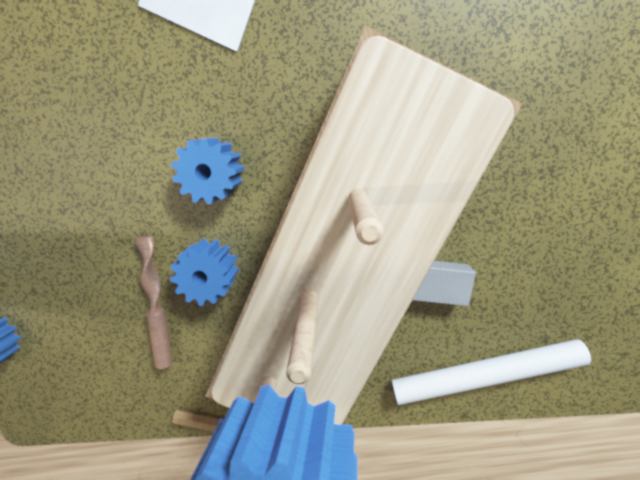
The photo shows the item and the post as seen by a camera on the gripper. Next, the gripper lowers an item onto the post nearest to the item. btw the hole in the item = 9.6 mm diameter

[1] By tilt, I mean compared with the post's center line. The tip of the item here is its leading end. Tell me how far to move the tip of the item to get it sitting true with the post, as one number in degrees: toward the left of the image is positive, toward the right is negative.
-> 3.8°
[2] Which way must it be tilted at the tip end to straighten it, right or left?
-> left
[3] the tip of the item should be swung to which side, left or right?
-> left
